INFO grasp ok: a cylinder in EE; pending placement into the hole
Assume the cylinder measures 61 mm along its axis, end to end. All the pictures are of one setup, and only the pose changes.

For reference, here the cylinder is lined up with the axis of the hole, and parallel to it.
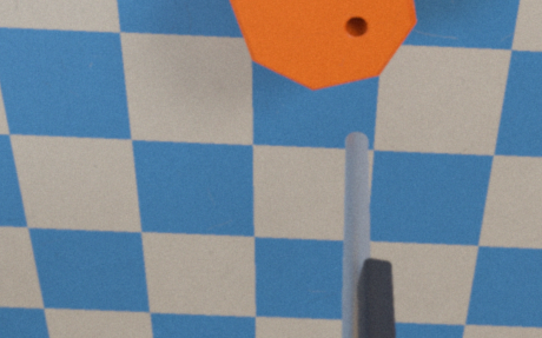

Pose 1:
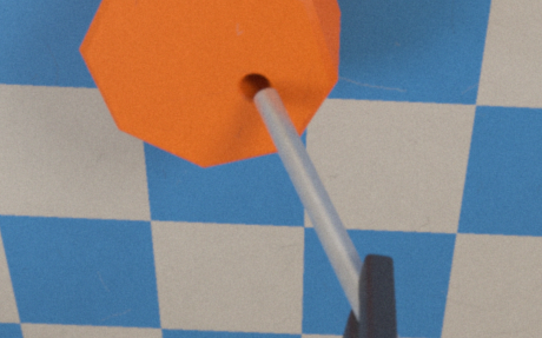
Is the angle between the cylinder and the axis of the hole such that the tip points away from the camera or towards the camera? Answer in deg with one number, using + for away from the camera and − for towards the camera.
-17
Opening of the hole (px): (255, 87)
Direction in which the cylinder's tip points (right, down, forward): [-0.42, -0.73, 0.54]

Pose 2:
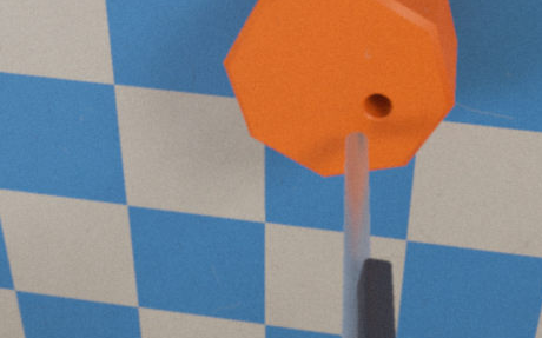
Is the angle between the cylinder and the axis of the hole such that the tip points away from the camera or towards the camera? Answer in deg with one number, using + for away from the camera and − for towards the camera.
0
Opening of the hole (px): (377, 107)
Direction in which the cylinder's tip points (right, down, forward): [0.01, -0.51, 0.86]

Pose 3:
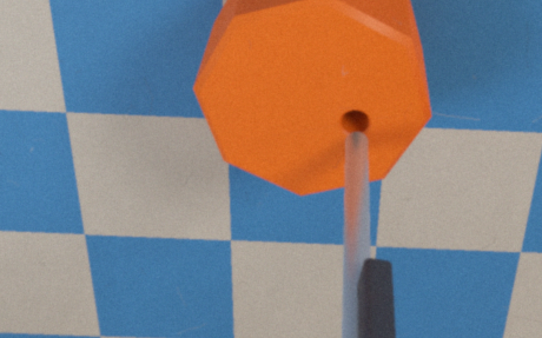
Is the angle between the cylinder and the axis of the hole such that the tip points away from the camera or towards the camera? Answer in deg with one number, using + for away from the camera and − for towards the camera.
0
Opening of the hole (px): (355, 123)
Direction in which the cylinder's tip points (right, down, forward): [0.01, -0.51, 0.86]

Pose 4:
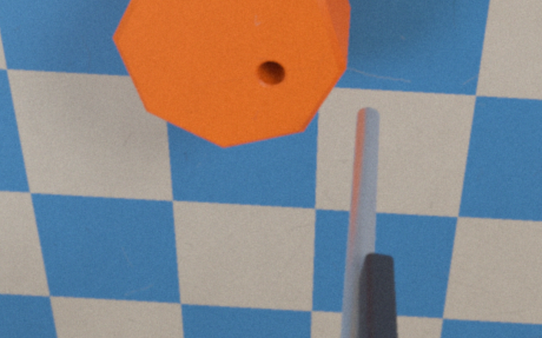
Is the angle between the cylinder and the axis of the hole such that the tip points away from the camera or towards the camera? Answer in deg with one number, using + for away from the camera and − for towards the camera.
-7
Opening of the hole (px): (271, 74)
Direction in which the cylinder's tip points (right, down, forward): [0.06, -0.61, 0.79]
